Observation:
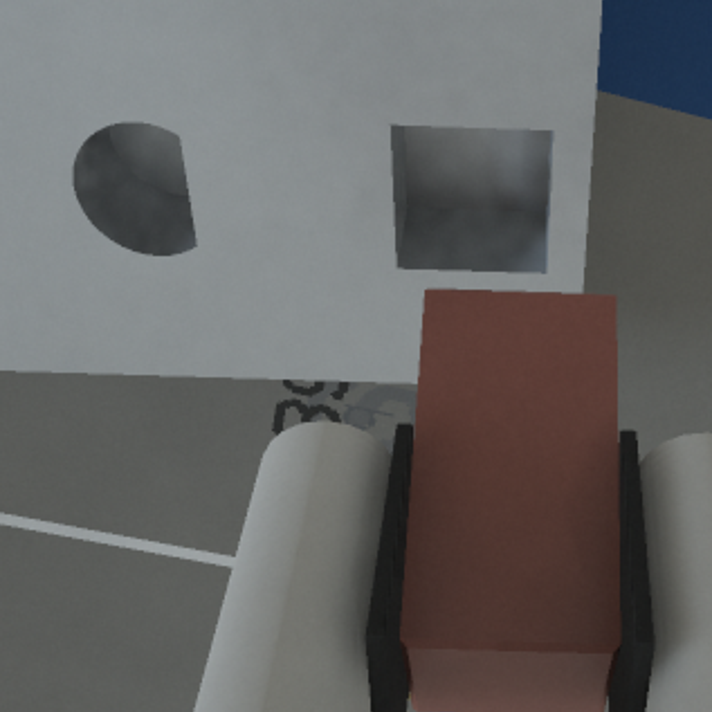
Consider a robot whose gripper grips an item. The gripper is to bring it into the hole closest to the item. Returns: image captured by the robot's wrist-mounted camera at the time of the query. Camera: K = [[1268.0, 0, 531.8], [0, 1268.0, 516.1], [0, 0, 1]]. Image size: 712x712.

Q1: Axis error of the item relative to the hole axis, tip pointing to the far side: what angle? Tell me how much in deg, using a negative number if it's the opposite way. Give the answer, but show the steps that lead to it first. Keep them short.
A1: If it were straight, the item would be seen about 34° from end-on
It's seen about 55° from end-on
Its rear end leans 55 - 34 = 21° to the far side, so its tip points to the near side
So: -21
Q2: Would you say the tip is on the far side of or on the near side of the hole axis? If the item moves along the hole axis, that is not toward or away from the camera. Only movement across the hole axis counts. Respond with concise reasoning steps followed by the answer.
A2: Tip at (519, 342), hole at (471, 202)
Gap along the axis ≈ 41.0 mm
Pushed straight in, it lands at (524, 167)
Its miss has a component of 38.9 px to the near side
Scale that way ≈ 6.99 px/mm
Offset = 38.9 / 6.99 = 5.6 mm
So: Near side
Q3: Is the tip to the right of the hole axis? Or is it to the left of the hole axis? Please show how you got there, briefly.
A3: Tip at (519, 342), hole at (471, 202)
Gap along the axis ≈ 41.0 mm
Pushed straight in, it lands at (524, 167)
Its miss has a component of 50.1 px right
Scale that way ≈ 7.58 px/mm
Offset = 50.1 / 7.58 = 6.6 mm
So: Right
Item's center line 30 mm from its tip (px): (511, 602)
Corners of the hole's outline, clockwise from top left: (390, 124), (553, 130), (547, 273), (396, 268)
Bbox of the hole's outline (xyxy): [390, 124, 553, 273]
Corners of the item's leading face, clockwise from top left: (431, 288), (609, 294), (596, 389), (438, 385)
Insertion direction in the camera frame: [0.01, -0.66, 0.75]
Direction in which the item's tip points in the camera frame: [0.02, -0.89, 0.45]
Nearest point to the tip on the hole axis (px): (455, 380)
